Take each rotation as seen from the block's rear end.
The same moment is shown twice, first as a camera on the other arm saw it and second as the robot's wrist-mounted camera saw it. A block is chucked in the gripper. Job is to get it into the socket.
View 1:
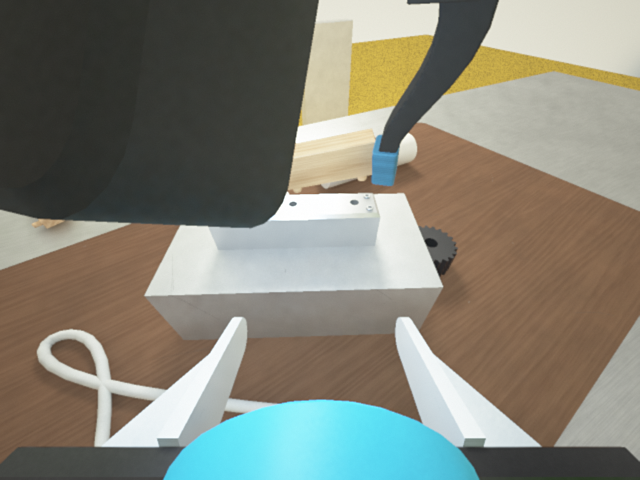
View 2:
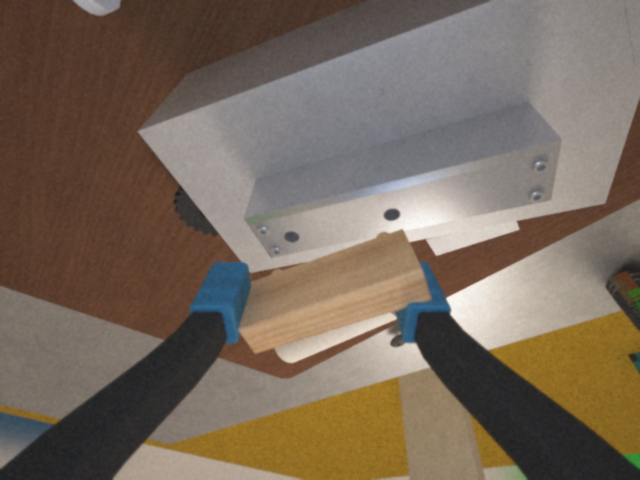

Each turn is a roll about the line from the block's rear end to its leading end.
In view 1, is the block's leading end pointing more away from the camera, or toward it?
Away

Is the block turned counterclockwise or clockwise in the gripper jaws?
Counterclockwise

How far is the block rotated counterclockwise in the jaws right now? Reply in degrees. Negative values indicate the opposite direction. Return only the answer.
22
